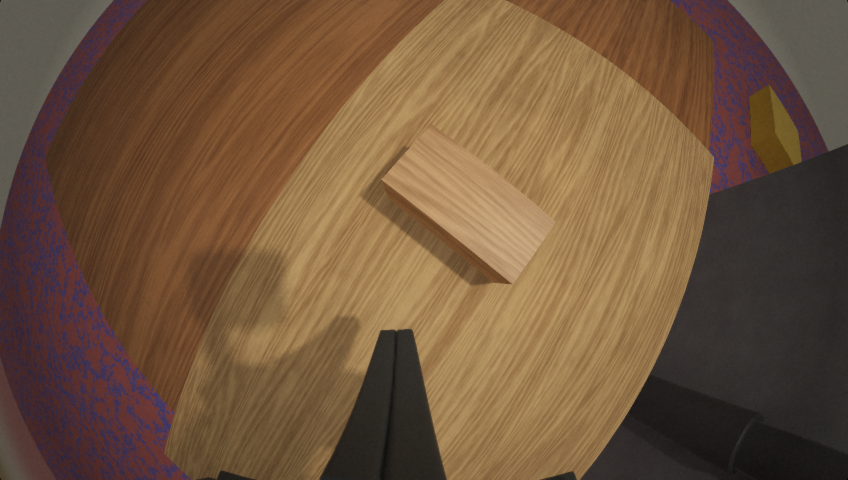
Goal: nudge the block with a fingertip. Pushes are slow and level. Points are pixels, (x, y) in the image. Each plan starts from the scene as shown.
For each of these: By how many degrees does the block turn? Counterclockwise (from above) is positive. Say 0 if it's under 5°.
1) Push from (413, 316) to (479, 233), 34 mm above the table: 17
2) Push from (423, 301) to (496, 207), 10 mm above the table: 43
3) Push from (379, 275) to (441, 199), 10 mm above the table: -24
